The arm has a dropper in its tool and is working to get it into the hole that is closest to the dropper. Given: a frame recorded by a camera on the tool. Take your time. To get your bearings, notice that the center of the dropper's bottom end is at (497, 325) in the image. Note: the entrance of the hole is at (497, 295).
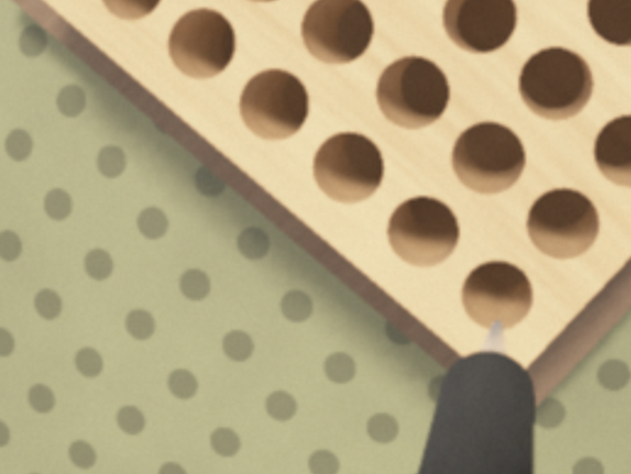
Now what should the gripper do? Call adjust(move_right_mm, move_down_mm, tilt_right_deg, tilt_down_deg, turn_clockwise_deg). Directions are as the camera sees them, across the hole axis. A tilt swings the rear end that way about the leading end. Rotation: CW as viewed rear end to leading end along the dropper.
adjust(-1.0, 0.3, 0, 0, 0)
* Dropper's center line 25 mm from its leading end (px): (492, 363)
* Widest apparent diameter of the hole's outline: 72 px
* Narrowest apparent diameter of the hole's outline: 70 px
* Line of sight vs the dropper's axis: 15°
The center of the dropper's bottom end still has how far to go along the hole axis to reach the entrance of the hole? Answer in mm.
Can't tell exactly when looking along the axis: about 14 to 37 mm. A look from the side would help.
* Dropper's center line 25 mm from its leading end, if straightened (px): (491, 363)
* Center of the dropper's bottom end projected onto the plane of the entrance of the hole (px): (502, 293)
